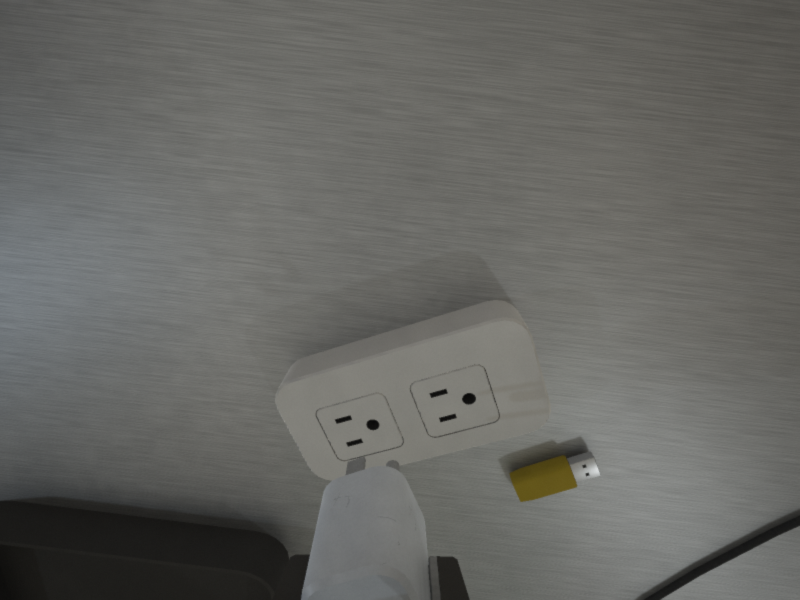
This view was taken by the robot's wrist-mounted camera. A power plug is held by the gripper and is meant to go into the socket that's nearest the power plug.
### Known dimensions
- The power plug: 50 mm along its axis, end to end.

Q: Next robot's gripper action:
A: Swing the power plug's back end 2.7° left, pivoting on its tip. Shift the power plug 9.2 mm left and 7.5 mm away from the camera. Then guide it straight in.
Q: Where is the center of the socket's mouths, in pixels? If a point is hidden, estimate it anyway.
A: [360, 428]
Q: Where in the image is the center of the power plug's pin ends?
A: [377, 469]
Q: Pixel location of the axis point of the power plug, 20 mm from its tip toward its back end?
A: [374, 516]
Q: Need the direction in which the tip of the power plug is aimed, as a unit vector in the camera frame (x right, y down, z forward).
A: [-0.01, -0.33, 0.94]
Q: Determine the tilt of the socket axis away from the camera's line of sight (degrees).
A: 39.1
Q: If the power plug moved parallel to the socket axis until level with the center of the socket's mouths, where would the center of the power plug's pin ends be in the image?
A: [383, 417]
